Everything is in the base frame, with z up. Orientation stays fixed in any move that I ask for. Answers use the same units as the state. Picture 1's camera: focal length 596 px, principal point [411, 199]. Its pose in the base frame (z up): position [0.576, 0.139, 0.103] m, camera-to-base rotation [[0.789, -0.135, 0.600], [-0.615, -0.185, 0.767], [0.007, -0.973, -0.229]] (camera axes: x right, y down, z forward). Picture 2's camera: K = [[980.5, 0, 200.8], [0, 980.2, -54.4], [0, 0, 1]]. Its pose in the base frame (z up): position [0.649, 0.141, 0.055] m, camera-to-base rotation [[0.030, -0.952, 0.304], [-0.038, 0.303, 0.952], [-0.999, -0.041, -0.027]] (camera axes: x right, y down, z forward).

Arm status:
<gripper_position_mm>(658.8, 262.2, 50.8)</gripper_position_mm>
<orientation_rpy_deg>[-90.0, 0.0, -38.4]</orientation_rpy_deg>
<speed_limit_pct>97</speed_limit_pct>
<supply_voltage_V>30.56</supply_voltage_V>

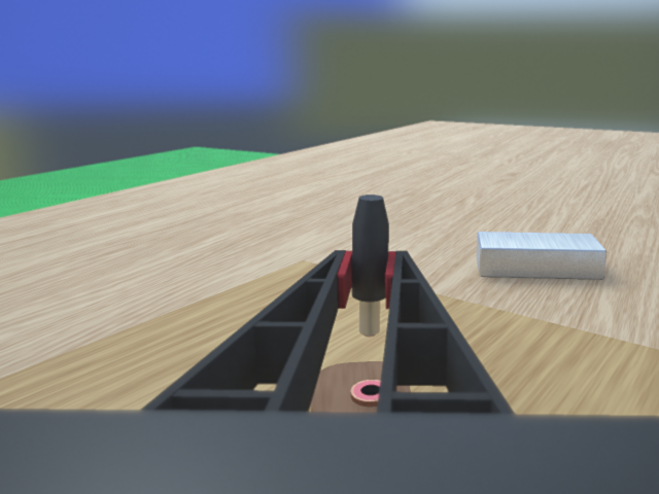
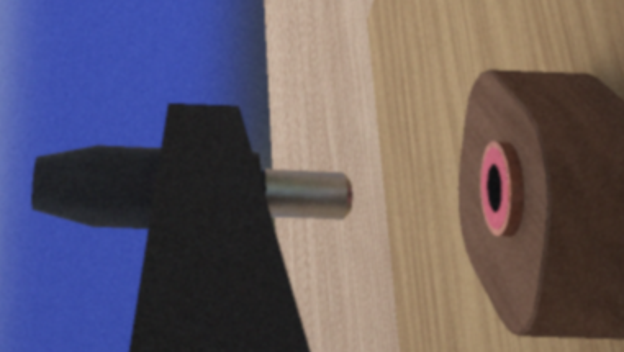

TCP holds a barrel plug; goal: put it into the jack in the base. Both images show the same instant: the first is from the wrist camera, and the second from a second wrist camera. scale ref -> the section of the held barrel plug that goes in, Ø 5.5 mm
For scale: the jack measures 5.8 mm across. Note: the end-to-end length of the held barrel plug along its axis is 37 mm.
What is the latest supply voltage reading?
30.56 V
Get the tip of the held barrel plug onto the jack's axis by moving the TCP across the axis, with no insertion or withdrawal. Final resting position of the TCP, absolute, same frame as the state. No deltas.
(660.5, 264.2, 50.8)
